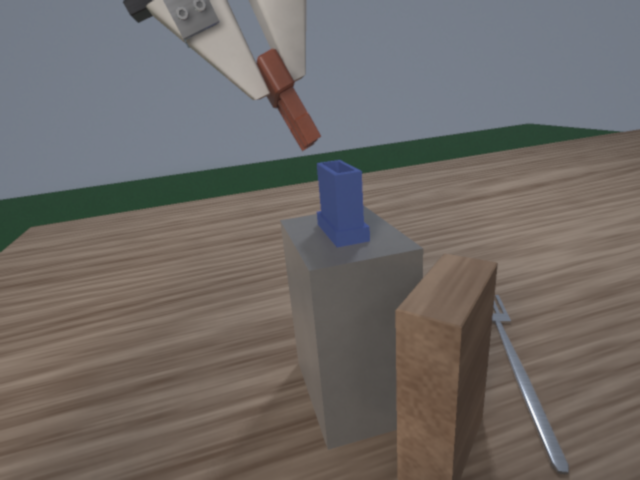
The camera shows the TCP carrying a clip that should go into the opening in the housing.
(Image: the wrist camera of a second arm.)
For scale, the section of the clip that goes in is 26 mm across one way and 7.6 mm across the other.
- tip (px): (311, 144)
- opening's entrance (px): (337, 166)
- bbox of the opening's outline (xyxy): [321, 160, 355, 173]
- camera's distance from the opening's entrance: 19.6 cm
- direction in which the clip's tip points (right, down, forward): [0.51, 0.85, 0.13]
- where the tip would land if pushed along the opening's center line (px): (313, 165)
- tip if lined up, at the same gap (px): (336, 144)
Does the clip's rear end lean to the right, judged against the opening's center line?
no
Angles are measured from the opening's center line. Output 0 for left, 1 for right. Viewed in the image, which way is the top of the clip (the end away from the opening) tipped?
0
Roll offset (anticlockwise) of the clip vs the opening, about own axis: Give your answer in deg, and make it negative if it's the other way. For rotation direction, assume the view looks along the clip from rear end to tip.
0
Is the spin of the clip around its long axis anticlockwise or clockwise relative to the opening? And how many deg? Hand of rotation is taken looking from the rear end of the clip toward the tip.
0°
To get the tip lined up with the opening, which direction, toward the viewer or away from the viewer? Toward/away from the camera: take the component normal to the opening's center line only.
toward
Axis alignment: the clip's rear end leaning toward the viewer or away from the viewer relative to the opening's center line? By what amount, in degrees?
away, 12°
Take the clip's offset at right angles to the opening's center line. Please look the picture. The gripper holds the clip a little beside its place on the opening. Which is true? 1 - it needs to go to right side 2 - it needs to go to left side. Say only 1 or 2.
1
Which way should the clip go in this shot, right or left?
It should go right.
